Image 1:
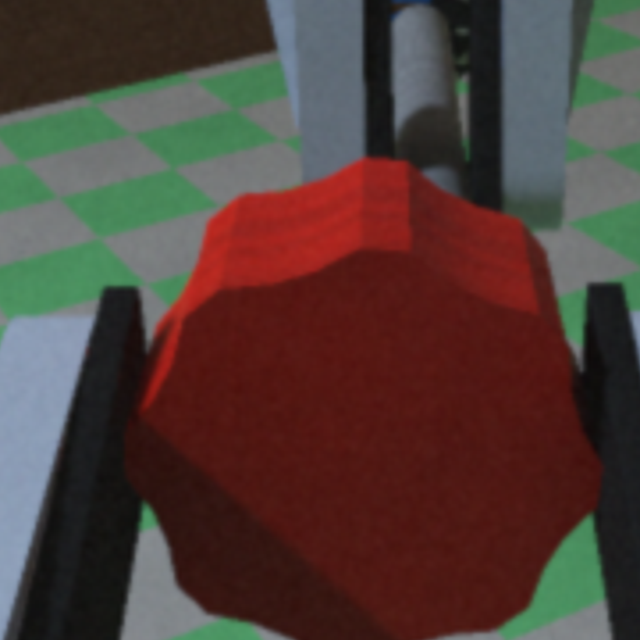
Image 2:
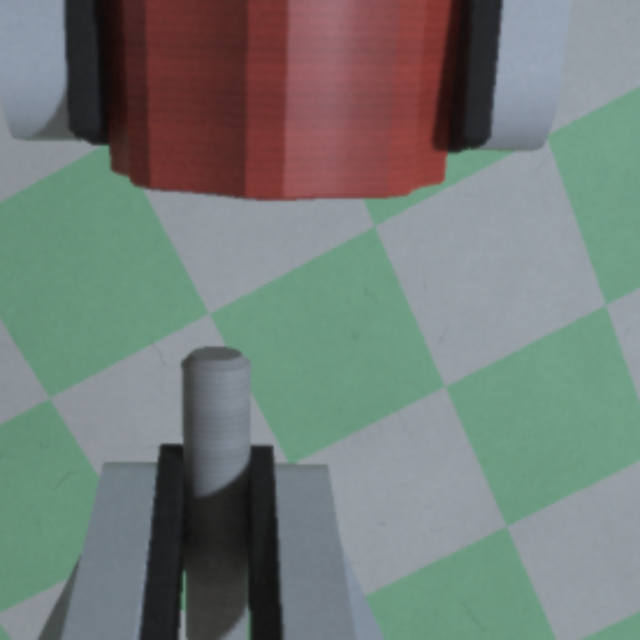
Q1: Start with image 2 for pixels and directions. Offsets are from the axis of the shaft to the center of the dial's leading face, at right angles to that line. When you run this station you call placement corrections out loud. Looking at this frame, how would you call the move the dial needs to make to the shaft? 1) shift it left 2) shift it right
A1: 1
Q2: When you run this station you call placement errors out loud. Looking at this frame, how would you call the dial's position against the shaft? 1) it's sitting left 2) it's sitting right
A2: 2
